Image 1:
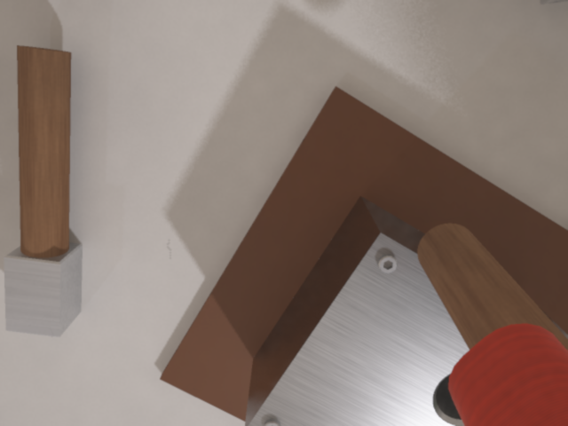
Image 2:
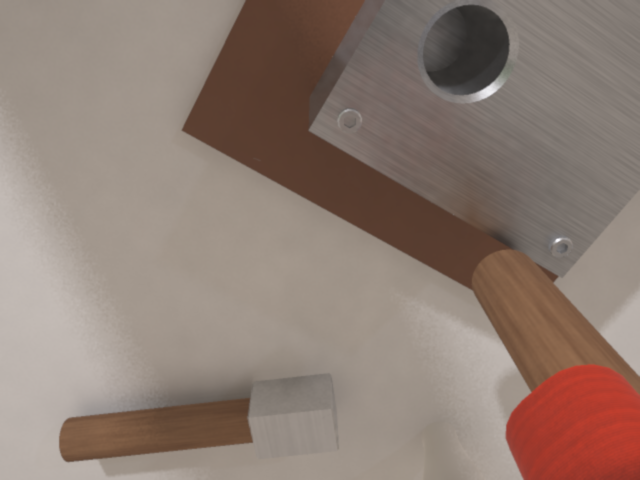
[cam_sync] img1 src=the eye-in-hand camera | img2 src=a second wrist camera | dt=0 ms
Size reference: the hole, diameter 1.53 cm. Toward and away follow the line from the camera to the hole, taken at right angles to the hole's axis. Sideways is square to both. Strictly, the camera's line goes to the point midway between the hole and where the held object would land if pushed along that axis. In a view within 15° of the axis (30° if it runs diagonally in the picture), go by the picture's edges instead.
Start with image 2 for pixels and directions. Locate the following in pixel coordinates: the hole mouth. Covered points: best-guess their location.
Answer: (467,52)
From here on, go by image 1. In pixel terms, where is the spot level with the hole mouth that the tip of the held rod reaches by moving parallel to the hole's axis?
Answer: (440,242)
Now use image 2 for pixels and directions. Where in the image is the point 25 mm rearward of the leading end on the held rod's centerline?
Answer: (554,347)
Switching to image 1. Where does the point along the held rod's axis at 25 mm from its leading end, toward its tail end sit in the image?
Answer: (490,310)
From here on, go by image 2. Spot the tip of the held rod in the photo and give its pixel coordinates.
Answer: (504,280)
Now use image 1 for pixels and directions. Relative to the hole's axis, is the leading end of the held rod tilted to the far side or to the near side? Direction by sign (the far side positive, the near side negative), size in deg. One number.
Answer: -3.6
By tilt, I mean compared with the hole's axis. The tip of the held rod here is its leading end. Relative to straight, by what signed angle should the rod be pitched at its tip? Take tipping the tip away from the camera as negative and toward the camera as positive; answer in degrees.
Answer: -3.6°
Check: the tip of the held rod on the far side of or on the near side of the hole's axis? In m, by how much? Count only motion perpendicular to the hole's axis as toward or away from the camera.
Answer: Near side, 0.0414 m
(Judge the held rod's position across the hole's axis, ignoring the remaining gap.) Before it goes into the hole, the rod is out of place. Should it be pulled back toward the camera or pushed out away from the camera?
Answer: Pushed out
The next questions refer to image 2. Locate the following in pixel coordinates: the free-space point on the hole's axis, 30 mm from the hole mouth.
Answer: (527,78)
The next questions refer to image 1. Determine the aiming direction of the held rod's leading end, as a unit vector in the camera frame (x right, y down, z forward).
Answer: [0.00, -0.35, 0.94]
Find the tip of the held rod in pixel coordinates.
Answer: (446,250)
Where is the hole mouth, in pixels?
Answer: (467,398)
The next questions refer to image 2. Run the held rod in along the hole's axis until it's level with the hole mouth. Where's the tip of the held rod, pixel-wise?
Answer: (497,268)
